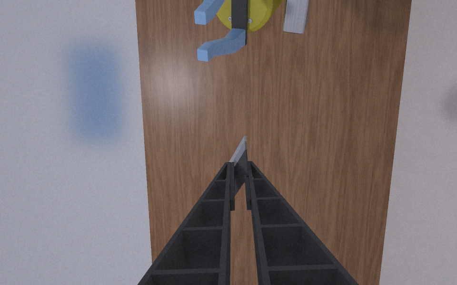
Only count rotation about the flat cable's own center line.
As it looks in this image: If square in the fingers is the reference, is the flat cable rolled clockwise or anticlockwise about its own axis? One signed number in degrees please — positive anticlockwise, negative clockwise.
-25

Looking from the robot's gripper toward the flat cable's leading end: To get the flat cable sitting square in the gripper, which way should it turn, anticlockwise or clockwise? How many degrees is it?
25° anticlockwise

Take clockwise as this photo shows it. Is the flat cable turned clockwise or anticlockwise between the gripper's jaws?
clockwise

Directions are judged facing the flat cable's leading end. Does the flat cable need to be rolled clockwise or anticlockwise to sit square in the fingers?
clockwise
